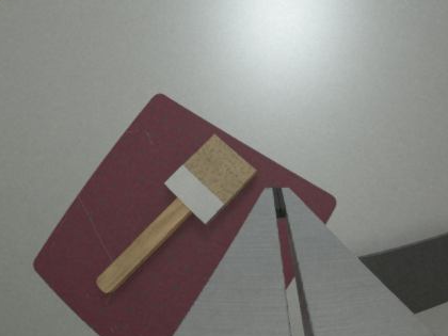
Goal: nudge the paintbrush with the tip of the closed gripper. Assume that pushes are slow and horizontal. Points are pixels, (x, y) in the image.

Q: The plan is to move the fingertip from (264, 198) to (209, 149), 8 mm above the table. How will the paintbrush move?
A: It slides, and turns counterclockwise by about 25° (seen from above).
